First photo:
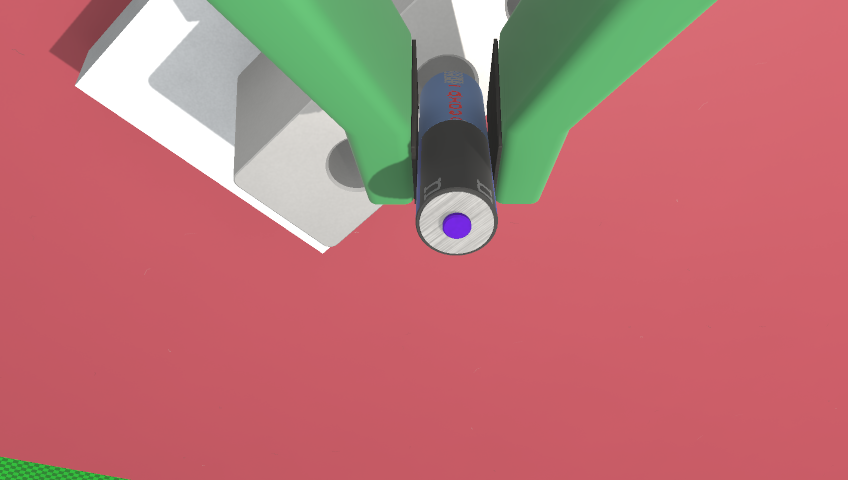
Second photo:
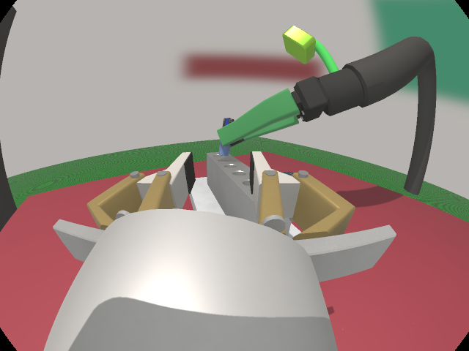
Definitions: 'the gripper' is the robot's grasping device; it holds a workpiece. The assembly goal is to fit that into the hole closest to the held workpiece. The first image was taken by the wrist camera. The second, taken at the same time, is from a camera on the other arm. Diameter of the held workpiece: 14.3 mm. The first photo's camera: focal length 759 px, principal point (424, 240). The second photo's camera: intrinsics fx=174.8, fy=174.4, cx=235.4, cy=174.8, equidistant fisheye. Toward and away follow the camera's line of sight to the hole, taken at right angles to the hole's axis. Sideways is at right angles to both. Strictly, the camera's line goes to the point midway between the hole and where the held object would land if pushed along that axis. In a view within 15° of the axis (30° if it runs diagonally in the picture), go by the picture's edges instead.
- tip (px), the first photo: (451, 100)
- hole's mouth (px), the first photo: (445, 86)
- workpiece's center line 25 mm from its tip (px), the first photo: (453, 153)
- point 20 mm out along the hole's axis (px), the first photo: (463, 130)
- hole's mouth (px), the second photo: (223, 160)
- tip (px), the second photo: (223, 155)
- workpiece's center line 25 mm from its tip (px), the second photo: (226, 137)
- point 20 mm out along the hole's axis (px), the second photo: (223, 145)
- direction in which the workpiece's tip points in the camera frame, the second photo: [-0.15, 0.97, 0.19]
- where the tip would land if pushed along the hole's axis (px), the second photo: (223, 160)
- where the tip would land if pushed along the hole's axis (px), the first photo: (445, 86)
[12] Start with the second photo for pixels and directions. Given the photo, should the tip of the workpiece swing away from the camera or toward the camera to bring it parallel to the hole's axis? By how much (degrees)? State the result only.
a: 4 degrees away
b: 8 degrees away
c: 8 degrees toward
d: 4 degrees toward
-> b
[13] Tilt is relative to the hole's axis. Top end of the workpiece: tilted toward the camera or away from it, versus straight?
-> Away
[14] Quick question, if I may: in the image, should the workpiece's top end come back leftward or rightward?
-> It should come back 8° leftward.
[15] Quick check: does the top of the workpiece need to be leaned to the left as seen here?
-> Yes.
